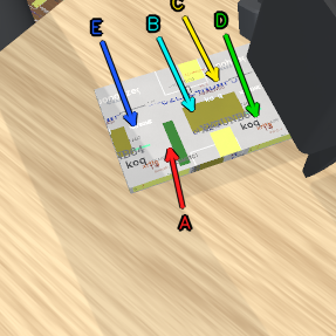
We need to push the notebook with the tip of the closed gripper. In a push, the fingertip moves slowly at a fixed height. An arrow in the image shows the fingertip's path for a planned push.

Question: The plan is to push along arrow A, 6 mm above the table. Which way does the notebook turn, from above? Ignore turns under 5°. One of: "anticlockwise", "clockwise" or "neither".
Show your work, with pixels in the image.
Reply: The push goes from [182, 206] to [169, 150].
In the image, it goes mostly up.
The center of mass is at [195, 112].
The push's line passes left of the center of mass.
Pushing up, left of the center of mass, turns it clockwise.
Answer: clockwise
